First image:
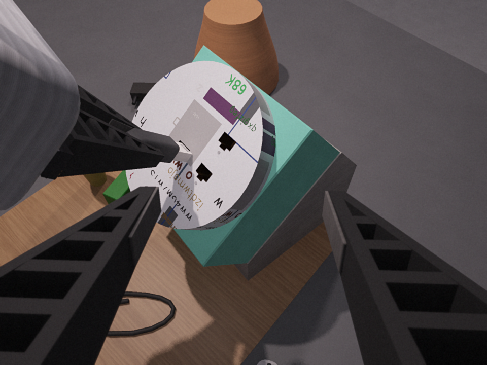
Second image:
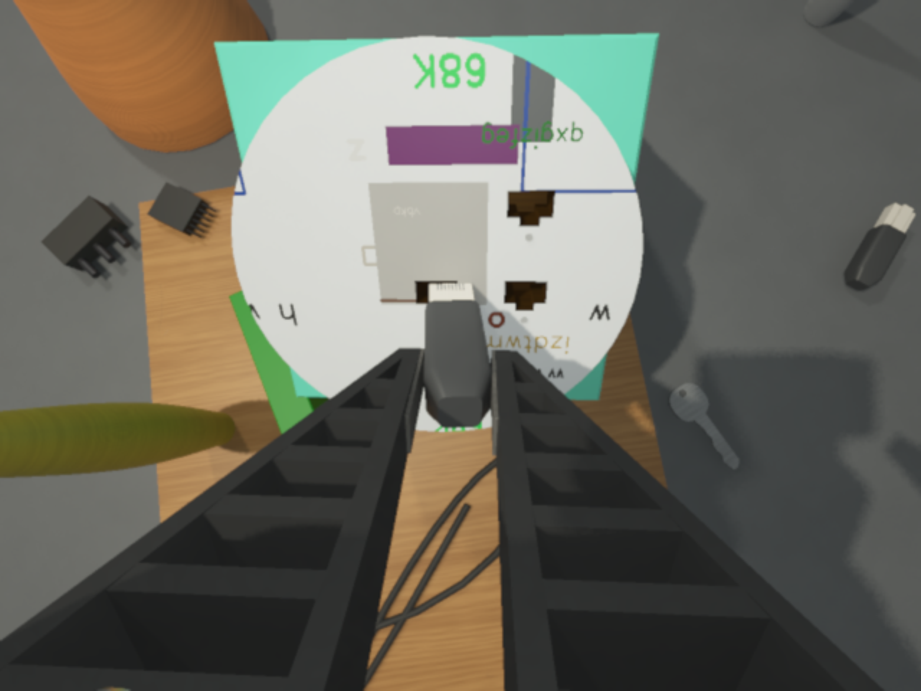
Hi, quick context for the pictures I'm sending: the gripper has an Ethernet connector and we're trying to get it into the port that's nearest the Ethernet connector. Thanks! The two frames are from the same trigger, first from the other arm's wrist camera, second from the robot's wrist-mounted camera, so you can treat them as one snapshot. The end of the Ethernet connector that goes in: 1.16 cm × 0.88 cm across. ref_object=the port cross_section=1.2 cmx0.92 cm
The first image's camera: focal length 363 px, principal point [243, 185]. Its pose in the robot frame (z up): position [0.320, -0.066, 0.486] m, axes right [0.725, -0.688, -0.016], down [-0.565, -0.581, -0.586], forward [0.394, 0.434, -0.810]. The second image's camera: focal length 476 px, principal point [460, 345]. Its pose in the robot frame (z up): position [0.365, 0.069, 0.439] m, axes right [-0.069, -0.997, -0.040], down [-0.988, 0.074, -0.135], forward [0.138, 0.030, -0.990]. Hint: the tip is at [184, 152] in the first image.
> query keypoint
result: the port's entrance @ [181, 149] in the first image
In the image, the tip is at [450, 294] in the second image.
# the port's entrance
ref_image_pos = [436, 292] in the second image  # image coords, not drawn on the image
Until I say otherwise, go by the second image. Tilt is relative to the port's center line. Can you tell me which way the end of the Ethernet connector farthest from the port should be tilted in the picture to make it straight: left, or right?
Left
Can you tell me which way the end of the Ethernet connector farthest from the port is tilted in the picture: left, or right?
Right
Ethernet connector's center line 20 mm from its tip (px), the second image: [453, 332]
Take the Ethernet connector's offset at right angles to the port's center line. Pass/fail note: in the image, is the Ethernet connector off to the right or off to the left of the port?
Off to the right
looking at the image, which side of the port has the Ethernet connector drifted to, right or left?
right
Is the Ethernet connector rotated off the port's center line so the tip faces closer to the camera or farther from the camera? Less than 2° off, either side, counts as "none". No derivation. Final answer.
Closer
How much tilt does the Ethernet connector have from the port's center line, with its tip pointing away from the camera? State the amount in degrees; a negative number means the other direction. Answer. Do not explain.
-3
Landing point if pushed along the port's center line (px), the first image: [185, 152]
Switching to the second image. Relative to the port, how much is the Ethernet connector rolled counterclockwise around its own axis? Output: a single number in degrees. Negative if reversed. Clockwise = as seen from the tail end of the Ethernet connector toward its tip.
-1
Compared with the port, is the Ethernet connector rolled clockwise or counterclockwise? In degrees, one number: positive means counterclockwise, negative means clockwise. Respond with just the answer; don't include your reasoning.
-1
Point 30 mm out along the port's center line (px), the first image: [149, 137]
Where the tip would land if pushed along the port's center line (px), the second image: [450, 292]
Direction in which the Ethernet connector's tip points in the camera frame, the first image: [0.47, 0.03, 0.88]
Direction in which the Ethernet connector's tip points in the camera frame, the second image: [-0.06, -0.56, 0.83]
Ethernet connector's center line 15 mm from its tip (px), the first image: [169, 149]
